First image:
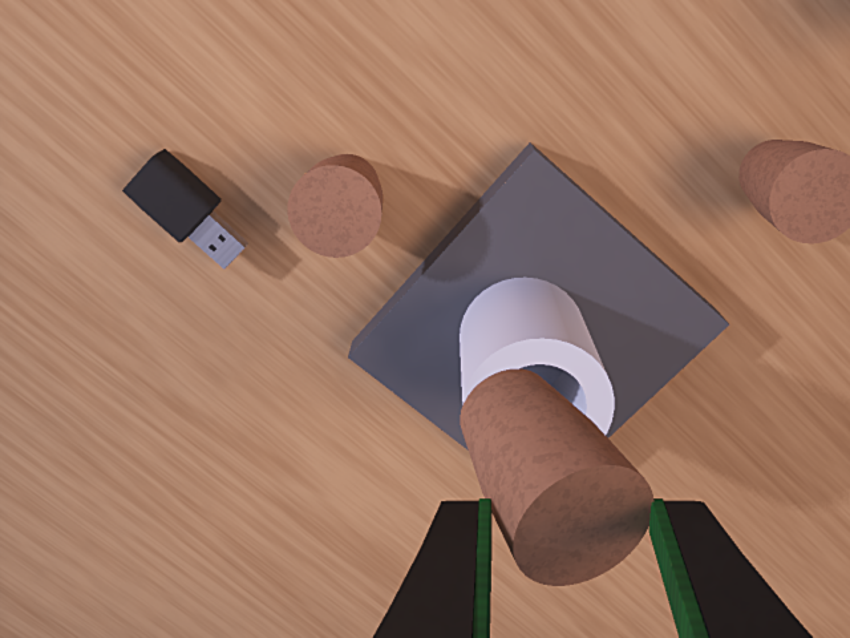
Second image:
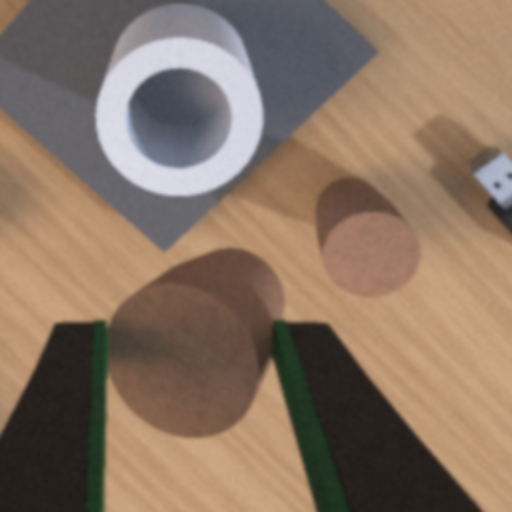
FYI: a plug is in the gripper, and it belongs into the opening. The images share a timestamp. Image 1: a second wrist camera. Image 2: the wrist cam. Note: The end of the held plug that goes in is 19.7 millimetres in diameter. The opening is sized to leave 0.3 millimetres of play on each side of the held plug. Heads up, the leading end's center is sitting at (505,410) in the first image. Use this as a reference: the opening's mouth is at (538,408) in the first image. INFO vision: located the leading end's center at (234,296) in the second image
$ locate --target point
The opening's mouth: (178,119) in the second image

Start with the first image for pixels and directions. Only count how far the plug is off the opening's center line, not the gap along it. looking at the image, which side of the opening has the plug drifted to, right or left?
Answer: left
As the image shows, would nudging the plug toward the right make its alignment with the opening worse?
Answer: No
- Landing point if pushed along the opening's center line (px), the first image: (493,328)
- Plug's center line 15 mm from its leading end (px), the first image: (543,466)
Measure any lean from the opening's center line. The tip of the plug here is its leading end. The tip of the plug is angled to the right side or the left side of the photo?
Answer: It is angled to the left side.
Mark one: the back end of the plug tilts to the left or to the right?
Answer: right
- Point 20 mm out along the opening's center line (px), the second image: (177,152)
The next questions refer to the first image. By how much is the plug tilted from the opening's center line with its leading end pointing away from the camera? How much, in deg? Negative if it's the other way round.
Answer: -12
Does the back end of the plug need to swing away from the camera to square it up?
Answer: No
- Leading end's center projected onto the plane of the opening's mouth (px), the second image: (223,208)
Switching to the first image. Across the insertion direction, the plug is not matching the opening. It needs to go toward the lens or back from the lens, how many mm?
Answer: Back from the lens, 20 mm.
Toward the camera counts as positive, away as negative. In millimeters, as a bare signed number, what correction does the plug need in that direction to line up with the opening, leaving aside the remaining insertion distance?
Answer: -20
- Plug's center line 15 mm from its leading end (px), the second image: (207,327)
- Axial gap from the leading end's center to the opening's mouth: 36 mm
